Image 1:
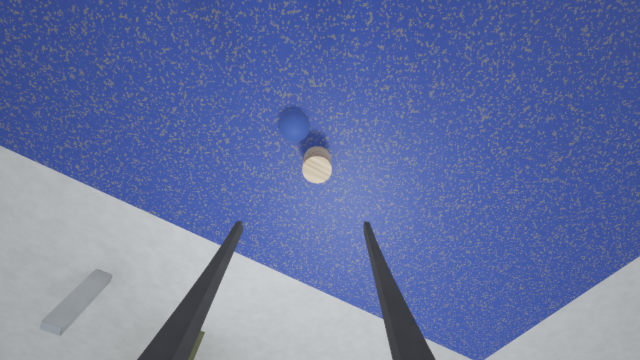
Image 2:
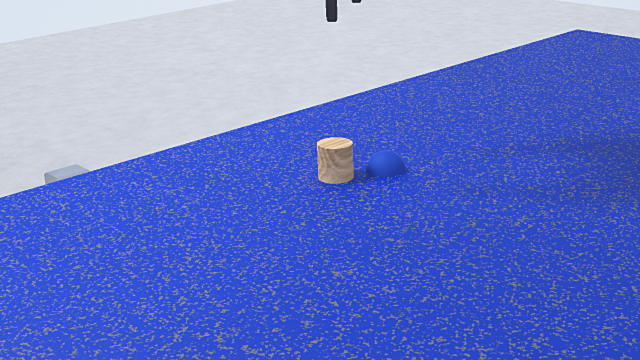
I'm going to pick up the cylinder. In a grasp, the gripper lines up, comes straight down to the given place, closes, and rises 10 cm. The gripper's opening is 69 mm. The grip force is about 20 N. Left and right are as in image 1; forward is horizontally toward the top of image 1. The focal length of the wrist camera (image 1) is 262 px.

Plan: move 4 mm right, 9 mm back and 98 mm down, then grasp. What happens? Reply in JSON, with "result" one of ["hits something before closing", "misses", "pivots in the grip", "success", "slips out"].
{"result": "misses"}
